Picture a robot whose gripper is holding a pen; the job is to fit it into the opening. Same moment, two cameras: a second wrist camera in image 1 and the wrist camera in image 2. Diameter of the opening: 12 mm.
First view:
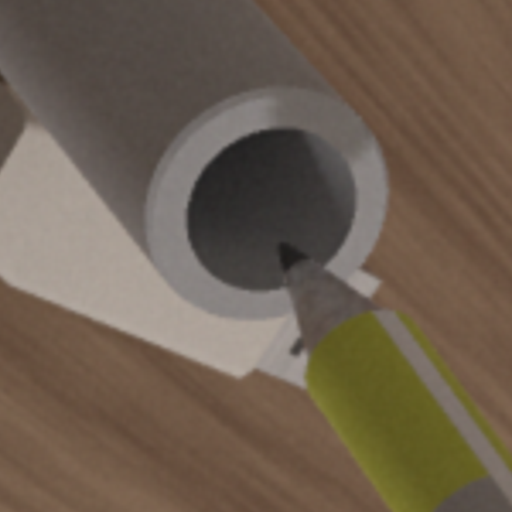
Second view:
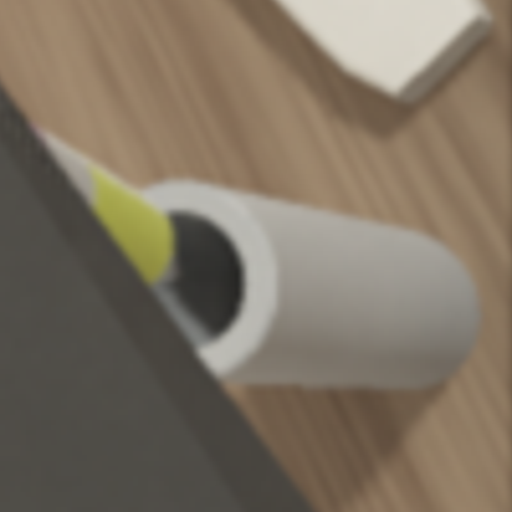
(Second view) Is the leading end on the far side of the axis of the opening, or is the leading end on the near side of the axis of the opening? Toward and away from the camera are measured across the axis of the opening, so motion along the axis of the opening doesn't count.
Near side
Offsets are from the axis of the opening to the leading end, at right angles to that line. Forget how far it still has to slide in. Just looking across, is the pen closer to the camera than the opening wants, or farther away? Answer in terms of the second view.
closer
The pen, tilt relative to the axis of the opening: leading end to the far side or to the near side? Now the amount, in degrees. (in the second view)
Near side, 1°
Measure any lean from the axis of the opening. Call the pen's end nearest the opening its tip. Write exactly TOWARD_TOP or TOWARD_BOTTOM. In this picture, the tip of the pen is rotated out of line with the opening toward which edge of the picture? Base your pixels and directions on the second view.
TOWARD_BOTTOM
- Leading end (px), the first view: (283, 246)
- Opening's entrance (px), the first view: (273, 211)
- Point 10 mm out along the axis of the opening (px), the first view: (343, 294)
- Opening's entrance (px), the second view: (181, 279)
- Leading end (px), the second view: (176, 275)
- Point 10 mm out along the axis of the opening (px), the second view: (132, 273)
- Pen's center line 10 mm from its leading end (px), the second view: (128, 246)
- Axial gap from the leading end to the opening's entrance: 3.3 mm
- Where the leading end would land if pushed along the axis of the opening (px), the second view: (192, 277)
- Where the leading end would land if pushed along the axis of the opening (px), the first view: (260, 219)
